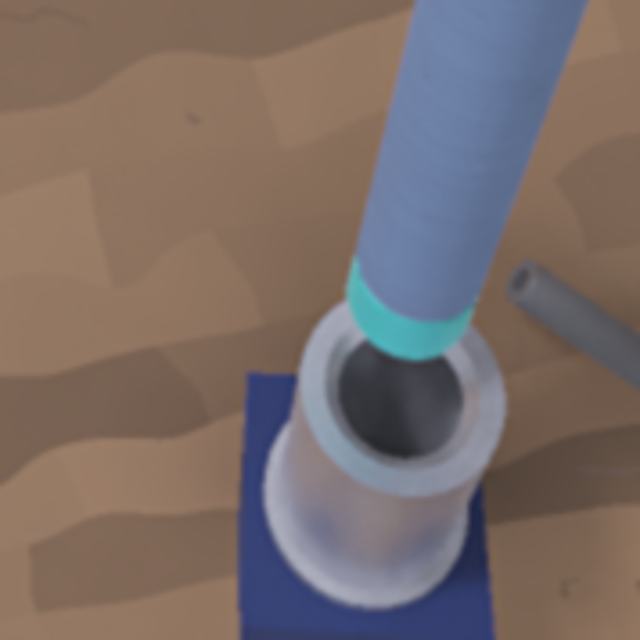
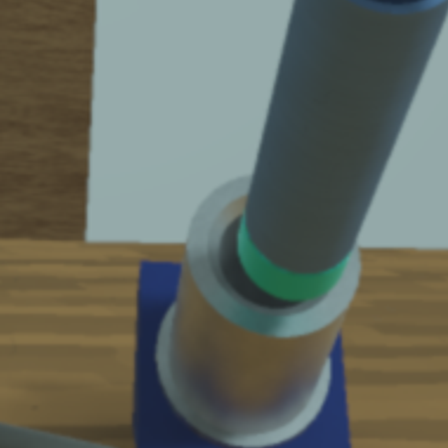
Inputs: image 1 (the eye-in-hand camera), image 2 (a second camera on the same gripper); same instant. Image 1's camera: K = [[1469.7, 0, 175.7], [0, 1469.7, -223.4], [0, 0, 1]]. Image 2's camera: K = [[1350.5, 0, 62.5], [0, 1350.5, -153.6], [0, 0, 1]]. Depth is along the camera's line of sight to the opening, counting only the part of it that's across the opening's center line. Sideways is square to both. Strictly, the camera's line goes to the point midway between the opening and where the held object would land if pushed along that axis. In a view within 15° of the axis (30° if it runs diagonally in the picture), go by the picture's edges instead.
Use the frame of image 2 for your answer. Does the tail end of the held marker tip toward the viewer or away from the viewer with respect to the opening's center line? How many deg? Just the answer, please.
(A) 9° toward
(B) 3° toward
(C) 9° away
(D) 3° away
B
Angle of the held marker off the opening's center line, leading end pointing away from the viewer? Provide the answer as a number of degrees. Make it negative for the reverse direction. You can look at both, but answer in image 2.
3
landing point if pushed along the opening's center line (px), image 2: [279, 288]
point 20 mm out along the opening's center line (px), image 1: [423, 325]
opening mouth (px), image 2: [273, 251]
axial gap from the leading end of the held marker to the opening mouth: 13 mm
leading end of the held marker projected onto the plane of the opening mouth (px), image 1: [394, 343]
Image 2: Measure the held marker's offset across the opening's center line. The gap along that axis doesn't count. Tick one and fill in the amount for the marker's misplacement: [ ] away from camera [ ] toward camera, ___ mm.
Toward camera, 5 mm
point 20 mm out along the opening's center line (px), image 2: [290, 190]
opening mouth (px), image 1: [402, 388]
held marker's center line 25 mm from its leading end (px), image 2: [315, 174]
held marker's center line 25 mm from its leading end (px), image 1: [438, 201]
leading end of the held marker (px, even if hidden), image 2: [291, 250]
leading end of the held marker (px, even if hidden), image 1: [407, 302]
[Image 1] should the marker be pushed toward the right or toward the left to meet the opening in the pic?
toward the right
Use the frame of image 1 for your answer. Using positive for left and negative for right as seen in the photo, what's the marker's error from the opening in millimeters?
+3 mm
